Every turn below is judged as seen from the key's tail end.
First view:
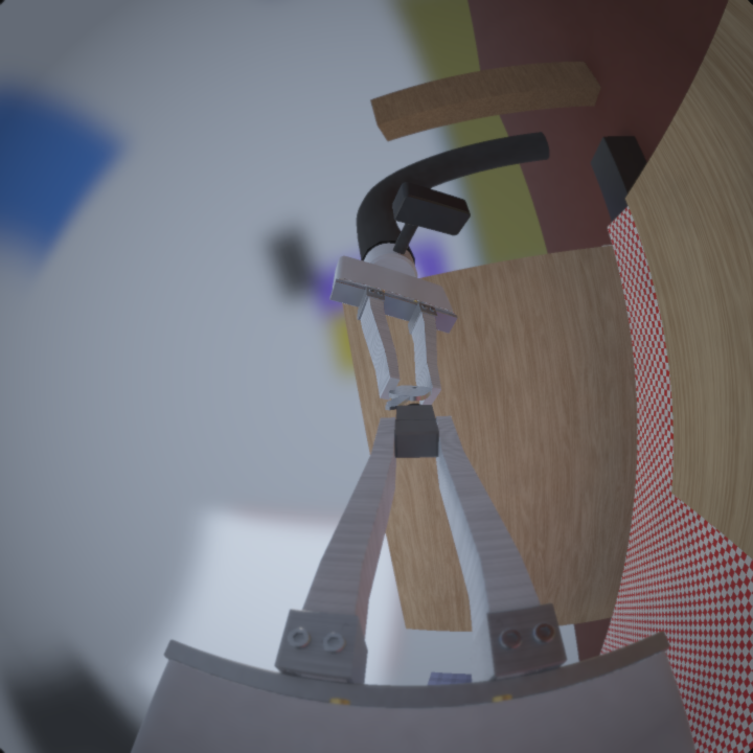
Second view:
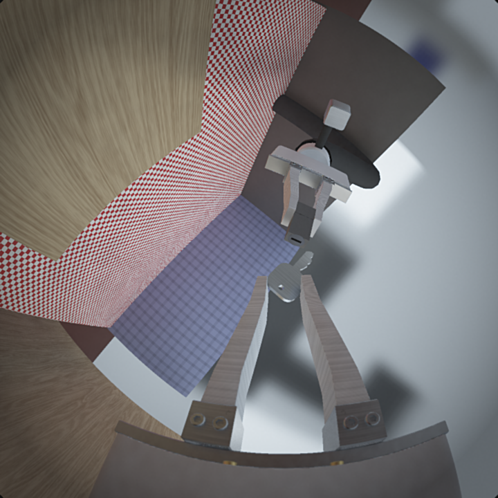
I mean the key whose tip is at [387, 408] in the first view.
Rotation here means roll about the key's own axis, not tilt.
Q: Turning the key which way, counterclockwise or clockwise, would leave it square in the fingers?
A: Counterclockwise

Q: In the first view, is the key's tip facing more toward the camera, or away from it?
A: Toward

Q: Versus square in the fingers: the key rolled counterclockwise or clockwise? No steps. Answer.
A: Clockwise
